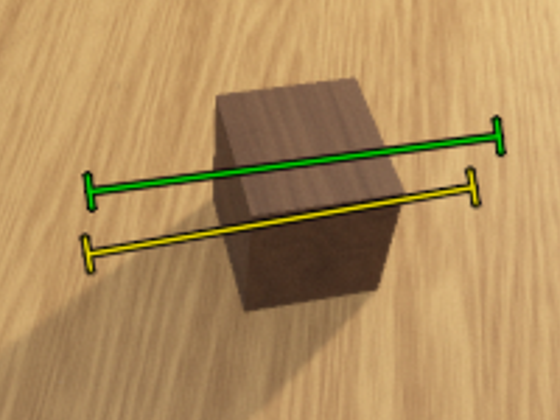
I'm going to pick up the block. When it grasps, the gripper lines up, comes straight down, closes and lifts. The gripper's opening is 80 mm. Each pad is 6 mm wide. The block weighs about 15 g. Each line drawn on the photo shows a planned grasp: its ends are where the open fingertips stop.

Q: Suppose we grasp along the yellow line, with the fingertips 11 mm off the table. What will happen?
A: It's held firmly, and lifts cleanly.
